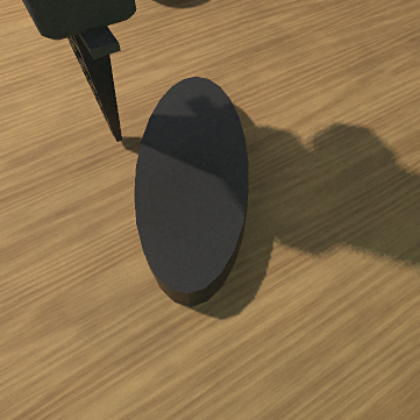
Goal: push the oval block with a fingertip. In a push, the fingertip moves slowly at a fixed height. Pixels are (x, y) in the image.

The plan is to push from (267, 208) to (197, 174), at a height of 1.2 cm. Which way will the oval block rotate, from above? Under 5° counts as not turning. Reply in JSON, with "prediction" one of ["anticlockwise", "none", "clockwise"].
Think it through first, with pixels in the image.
In the image, it goes mostly left.
The center of mass is at (193, 174).
The push's line passes through the center of mass.
Pushing left, through the center of mass, slides it with almost no turn.
Answer: {"prediction": "none"}
